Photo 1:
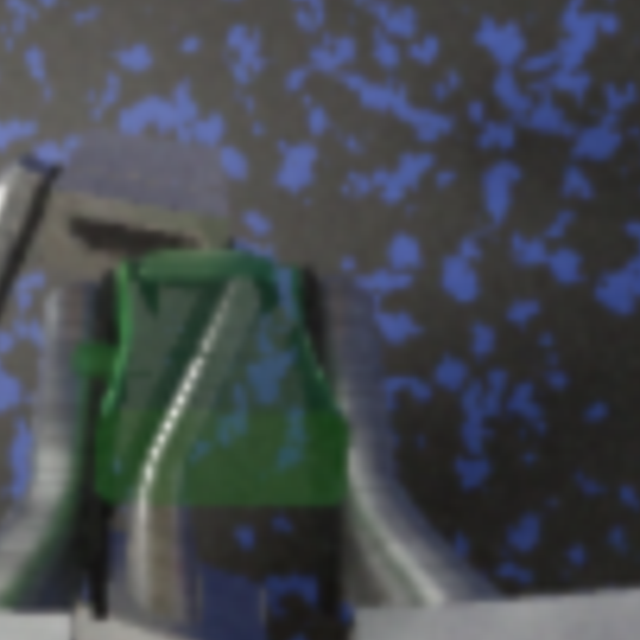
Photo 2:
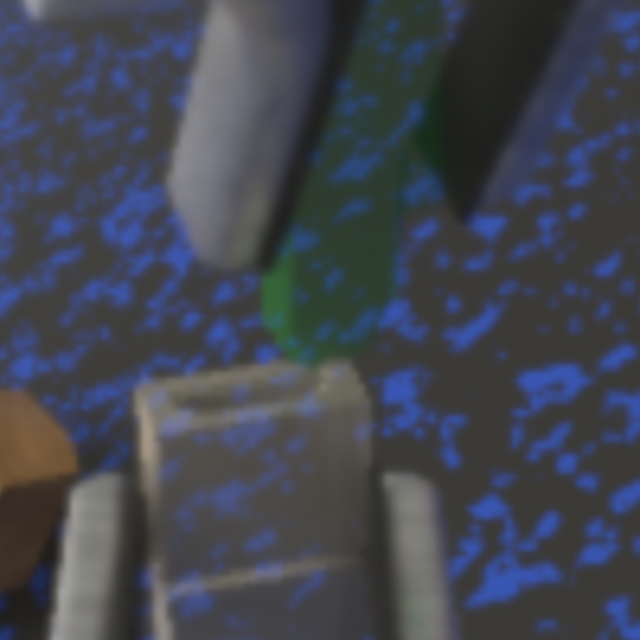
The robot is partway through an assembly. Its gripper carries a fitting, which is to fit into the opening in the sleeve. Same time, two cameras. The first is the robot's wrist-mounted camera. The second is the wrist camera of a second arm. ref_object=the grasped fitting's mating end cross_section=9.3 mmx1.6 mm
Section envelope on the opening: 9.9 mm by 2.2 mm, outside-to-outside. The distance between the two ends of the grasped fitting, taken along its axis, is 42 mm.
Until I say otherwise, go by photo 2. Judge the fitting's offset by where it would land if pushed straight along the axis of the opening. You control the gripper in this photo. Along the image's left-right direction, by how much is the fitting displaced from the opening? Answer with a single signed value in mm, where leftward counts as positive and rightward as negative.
-5.2 mm
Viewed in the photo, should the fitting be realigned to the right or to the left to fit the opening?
Left
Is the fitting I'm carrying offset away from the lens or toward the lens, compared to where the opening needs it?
It's offset away from the lens.
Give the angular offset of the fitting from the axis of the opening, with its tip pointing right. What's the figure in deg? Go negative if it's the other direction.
-2
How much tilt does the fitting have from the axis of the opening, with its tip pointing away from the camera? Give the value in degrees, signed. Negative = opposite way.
2
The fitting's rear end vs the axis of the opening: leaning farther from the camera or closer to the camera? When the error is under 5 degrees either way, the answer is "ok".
ok
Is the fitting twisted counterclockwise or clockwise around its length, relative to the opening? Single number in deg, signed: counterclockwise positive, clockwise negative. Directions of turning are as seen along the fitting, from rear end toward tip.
8
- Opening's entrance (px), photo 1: (134, 242)
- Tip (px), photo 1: (205, 255)
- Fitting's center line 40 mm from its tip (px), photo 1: (221, 446)
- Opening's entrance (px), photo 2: (252, 392)
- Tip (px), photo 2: (334, 357)
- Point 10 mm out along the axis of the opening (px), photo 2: (248, 253)
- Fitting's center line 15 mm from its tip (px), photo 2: (342, 146)
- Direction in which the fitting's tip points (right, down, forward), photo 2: [-0.01, 0.91, 0.41]
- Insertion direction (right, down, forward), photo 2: [0.02, 0.93, 0.37]
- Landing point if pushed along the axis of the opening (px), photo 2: (334, 377)
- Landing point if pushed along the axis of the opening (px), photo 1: (205, 252)
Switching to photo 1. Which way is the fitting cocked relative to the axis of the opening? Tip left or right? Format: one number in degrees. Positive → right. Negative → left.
-1
